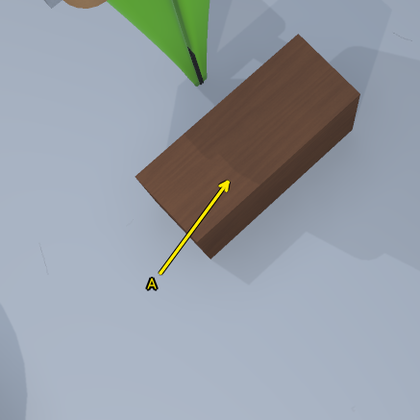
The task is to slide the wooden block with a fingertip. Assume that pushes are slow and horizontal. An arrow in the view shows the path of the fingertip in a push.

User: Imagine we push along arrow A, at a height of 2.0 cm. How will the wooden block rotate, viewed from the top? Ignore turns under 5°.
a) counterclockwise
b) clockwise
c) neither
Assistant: c

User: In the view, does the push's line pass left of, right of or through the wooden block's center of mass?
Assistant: Through it

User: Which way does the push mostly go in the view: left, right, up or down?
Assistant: up

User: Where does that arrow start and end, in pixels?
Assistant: From (160, 273) to (227, 181)
